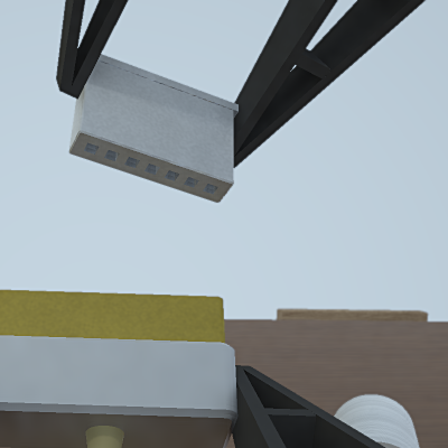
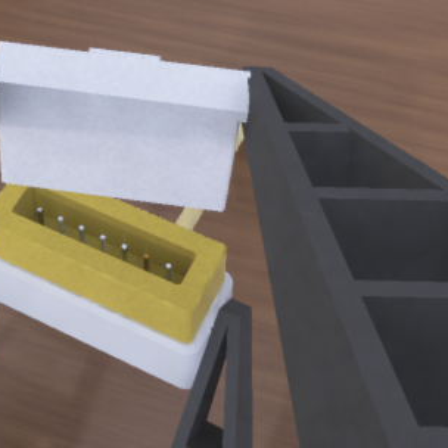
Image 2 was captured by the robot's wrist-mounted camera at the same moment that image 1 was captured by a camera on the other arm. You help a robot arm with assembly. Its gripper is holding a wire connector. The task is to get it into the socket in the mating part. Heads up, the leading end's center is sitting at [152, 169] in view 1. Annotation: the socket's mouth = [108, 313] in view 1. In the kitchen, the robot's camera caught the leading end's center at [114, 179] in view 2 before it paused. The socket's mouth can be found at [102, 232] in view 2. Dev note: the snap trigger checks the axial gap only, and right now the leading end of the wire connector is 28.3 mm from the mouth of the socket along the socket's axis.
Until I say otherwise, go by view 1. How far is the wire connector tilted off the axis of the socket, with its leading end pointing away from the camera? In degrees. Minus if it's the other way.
-2
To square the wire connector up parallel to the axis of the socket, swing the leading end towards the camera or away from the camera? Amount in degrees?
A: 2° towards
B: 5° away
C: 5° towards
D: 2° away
D
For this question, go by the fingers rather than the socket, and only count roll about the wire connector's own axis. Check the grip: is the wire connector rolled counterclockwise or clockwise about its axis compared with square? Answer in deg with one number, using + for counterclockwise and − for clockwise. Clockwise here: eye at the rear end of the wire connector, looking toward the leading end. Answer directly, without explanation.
-7
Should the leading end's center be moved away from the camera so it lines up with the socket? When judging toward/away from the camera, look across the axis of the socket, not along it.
yes
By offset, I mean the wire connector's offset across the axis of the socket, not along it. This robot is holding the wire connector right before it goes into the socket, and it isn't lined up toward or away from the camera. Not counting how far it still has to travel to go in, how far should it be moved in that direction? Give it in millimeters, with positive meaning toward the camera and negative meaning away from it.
-7.4 mm
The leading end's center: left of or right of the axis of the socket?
right
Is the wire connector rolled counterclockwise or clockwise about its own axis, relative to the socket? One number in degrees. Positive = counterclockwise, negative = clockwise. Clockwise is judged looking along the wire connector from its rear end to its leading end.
+20
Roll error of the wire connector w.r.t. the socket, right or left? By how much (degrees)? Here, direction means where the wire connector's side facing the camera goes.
right, 20°
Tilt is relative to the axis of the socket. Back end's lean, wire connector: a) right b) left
a
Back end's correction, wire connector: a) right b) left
b
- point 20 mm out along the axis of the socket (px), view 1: [111, 226]
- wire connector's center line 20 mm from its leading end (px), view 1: [157, 97]
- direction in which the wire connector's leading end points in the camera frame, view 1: [-0.08, 0.85, -0.52]
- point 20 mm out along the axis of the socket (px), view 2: [97, 159]
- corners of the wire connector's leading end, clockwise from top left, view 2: [10, 147], [227, 176], [224, 213], [0, 183]
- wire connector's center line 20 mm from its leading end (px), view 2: [119, 87]
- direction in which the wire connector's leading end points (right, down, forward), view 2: [-0.04, 0.71, 0.70]
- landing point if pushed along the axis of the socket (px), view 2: [120, 284]
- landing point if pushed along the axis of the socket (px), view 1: [151, 292]
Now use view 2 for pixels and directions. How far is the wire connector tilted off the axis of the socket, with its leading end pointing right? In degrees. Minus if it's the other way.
-4
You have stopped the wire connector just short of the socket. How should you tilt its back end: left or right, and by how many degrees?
Left, 4°
